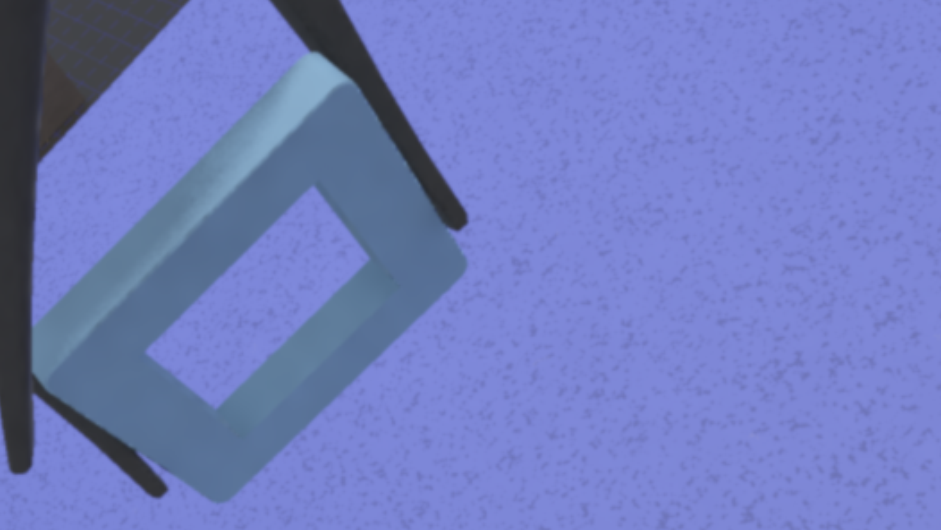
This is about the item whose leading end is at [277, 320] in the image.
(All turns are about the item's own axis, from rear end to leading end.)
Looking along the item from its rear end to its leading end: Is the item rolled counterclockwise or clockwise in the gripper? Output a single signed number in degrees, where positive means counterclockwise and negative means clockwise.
-4
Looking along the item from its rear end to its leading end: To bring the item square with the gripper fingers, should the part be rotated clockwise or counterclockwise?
counterclockwise
